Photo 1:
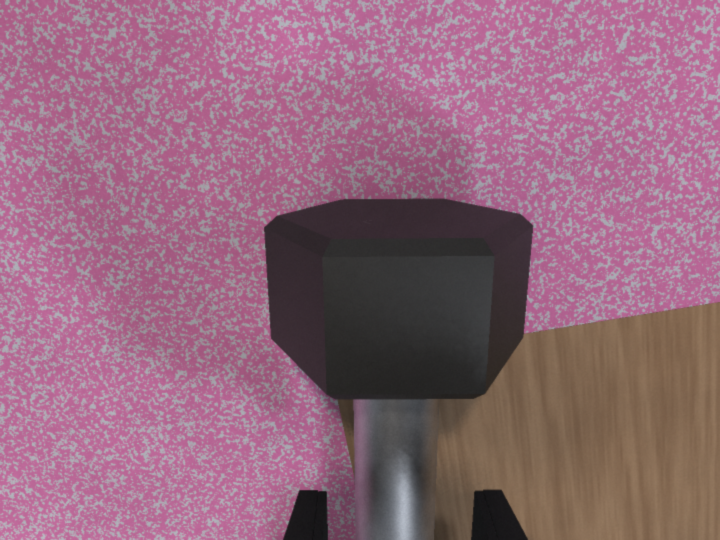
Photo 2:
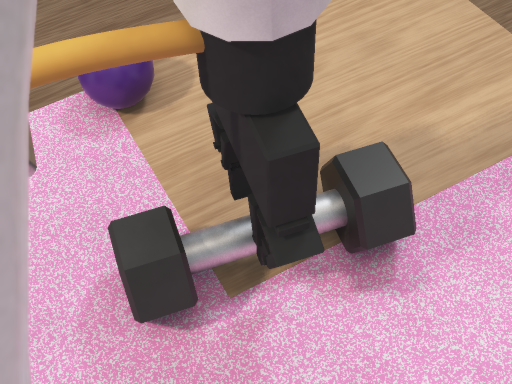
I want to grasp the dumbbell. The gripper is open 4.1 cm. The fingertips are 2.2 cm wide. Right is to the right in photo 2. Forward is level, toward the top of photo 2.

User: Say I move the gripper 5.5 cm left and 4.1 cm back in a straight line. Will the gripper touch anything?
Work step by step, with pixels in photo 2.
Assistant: Path of the gripper's tip: [262, 221] to [164, 283]
Height above the table: 3.8 cm to 3.8 cm
After 3.9 cm, a finger hits the dumbbell at [170, 209].
Answer: Yes
